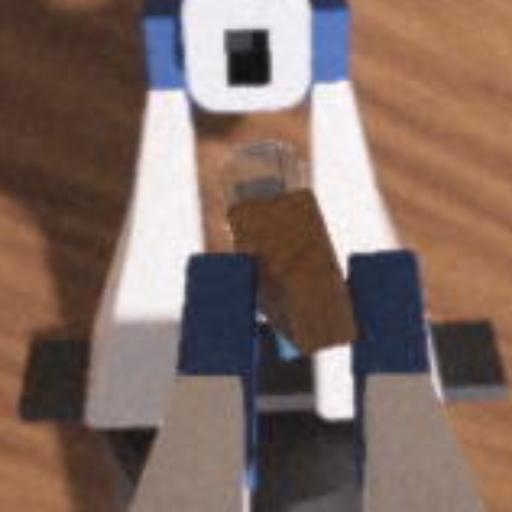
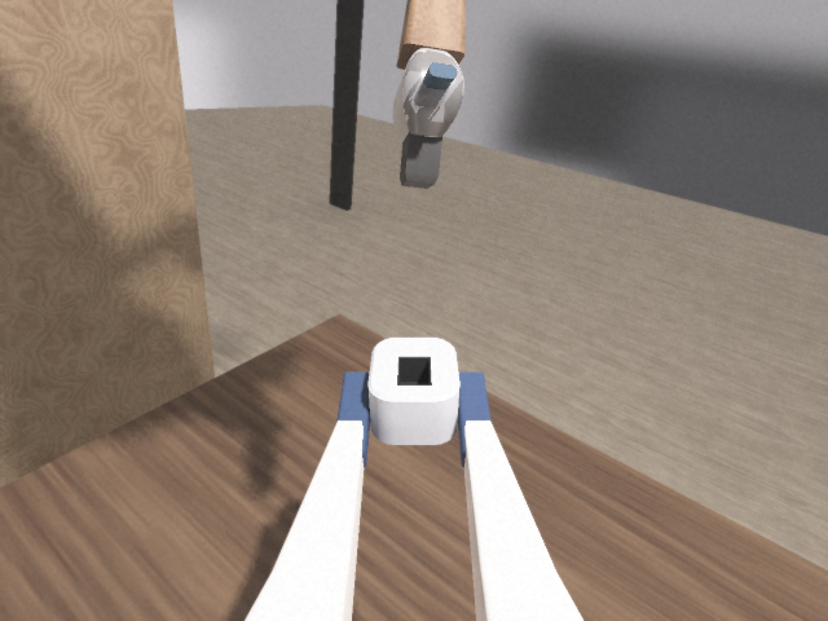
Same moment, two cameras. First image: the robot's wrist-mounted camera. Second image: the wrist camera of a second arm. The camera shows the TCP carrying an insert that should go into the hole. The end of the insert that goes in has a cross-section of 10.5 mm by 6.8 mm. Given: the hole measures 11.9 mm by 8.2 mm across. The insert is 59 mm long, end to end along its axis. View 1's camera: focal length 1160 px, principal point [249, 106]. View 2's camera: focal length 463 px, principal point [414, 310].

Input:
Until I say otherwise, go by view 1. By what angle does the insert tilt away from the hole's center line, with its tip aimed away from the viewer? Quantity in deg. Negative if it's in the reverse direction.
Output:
23

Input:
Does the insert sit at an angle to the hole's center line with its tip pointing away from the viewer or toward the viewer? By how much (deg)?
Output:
23° away

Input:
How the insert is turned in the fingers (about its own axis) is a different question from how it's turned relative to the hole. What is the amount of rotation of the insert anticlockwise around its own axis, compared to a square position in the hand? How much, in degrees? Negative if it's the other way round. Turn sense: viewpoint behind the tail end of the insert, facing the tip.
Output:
10

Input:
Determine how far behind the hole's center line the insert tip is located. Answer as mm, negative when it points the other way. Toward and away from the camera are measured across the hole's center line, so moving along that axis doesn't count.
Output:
1.6

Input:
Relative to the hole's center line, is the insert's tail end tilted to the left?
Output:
no

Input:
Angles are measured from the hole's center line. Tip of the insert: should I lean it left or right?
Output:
Right.

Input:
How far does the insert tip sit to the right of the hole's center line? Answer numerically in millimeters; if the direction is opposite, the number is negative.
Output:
0.6

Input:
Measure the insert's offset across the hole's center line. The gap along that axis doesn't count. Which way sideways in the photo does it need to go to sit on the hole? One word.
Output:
left
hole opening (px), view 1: [248, 58]
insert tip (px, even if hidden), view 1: [259, 210]
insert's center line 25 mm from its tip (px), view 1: [279, 245]
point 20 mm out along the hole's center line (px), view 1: [250, 107]
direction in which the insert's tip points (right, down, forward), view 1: [-0.10, -0.10, 0.99]
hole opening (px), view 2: [414, 370]
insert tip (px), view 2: [417, 185]
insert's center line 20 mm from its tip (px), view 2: [426, 85]
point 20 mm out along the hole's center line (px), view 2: [414, 306]
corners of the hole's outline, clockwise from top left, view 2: [399, 356], [429, 356], [430, 384], [398, 384]
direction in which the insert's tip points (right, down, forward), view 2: [-0.09, 0.99, 0.14]
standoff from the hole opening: 50.5 mm
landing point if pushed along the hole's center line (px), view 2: [416, 373]
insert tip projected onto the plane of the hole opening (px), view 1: [251, 65]
